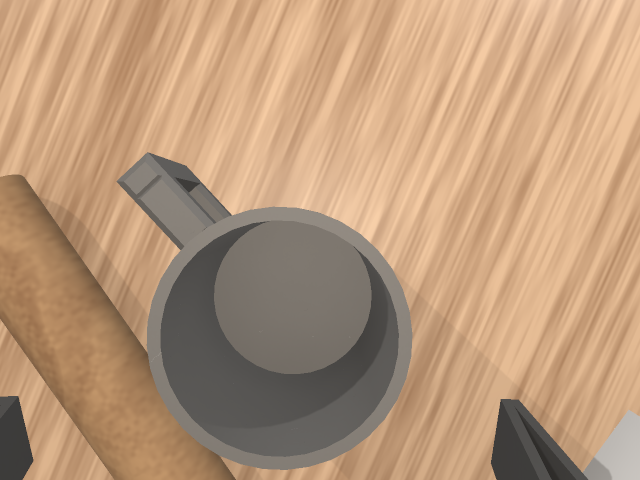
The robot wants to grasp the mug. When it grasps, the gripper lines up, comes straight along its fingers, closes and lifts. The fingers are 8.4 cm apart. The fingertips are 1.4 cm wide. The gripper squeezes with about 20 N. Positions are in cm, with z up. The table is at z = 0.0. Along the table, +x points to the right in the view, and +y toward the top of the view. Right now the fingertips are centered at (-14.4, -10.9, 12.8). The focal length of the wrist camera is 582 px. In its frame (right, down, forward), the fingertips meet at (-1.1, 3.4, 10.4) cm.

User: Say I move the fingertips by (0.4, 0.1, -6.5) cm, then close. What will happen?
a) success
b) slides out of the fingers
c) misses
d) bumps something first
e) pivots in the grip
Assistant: a
